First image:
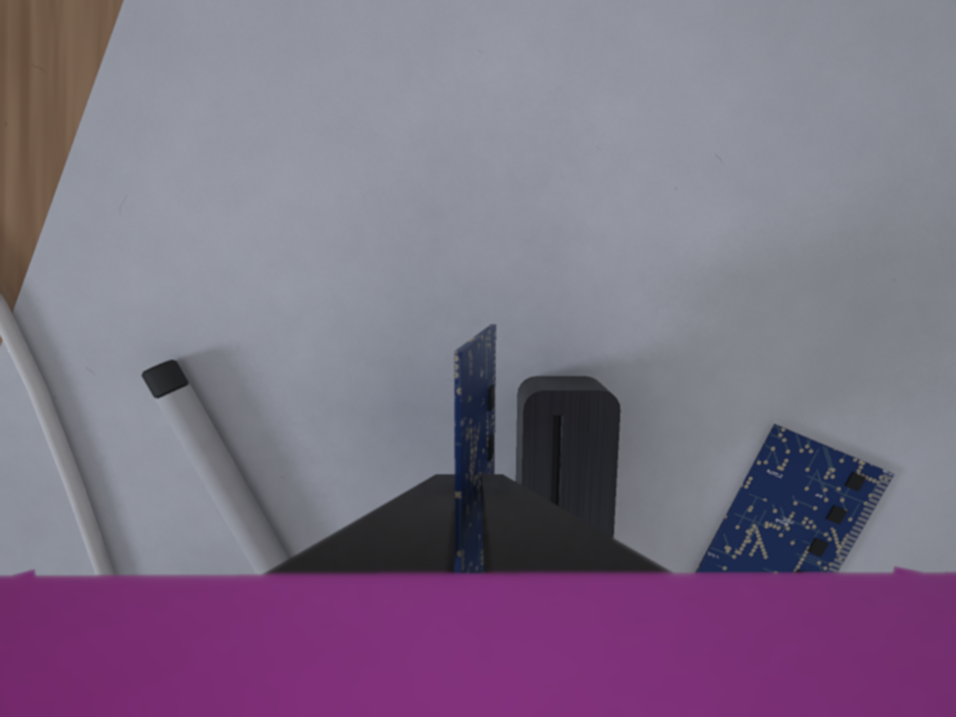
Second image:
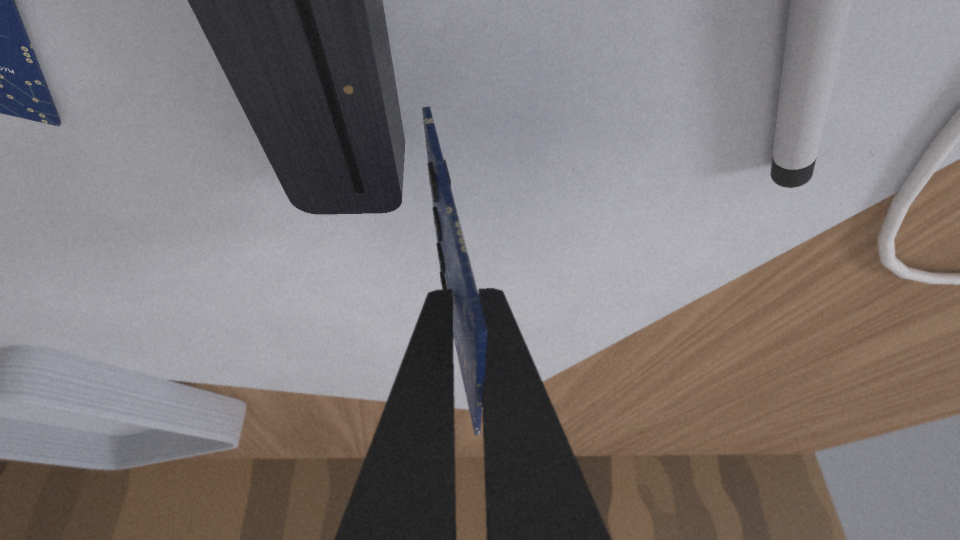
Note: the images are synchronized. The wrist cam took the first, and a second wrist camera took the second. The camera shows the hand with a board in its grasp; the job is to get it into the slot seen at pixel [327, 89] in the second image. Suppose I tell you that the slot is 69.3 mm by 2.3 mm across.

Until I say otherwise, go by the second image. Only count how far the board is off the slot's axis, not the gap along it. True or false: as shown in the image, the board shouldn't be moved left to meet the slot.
False
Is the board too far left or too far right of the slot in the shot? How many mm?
Right, 27 mm
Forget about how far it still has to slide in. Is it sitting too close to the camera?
No
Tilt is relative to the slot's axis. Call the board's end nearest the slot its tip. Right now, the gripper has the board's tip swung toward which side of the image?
Left
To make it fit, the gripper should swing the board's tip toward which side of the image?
Right
